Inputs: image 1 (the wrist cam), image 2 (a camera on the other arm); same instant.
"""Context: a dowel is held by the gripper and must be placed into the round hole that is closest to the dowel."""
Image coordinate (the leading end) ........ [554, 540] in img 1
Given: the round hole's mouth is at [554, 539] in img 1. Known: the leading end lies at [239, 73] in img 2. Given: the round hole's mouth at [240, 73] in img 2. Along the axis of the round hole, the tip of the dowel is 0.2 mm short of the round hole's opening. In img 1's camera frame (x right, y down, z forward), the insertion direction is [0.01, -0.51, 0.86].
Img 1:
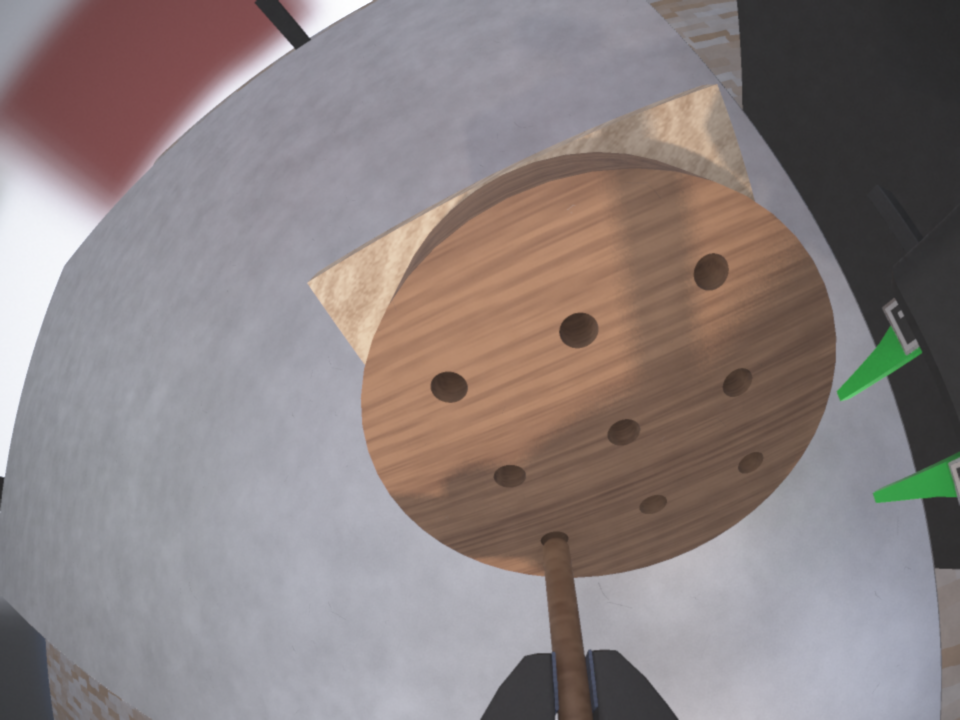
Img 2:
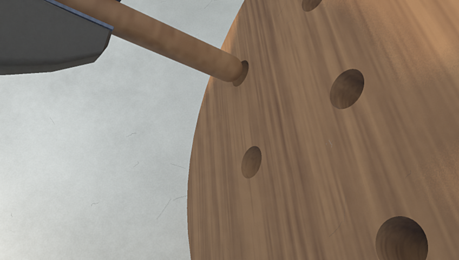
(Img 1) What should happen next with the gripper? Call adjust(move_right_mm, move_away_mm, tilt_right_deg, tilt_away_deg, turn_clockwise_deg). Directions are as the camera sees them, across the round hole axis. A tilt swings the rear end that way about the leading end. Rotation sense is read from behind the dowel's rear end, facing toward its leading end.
adjust(0.0, -0.1, -1, 0, 0)

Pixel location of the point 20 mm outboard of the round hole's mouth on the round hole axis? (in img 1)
[560, 594]

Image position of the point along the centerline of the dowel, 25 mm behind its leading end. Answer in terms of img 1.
[563, 610]

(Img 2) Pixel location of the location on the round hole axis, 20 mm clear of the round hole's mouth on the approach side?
[182, 47]

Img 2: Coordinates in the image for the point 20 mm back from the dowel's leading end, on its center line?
[182, 47]

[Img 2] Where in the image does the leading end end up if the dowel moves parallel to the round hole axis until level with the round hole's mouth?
[240, 73]

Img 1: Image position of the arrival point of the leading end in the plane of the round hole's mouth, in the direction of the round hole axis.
[554, 540]

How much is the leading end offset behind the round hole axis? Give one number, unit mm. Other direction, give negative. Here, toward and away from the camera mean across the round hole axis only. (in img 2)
0.1

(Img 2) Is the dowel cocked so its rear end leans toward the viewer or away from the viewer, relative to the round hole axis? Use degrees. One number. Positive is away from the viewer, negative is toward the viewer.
0
